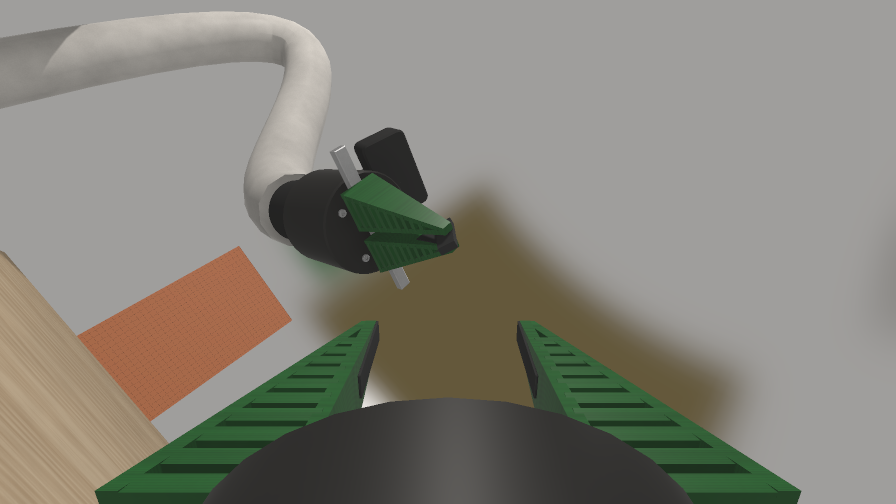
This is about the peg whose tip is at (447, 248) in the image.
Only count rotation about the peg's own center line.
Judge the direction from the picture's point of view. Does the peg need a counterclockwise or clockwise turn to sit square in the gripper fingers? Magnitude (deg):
clockwise, 10 degrees
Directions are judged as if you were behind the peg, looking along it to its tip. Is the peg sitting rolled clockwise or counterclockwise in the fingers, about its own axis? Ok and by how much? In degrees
clockwise, 10 degrees
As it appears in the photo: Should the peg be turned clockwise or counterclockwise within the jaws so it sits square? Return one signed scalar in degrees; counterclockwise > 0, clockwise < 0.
-10
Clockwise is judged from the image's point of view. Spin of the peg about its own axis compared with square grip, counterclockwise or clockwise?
counterclockwise
